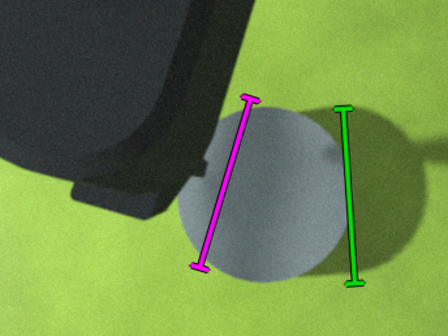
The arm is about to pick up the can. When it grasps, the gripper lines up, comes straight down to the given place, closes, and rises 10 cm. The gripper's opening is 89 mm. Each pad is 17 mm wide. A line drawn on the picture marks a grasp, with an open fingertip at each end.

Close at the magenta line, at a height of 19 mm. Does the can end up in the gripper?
Yes.
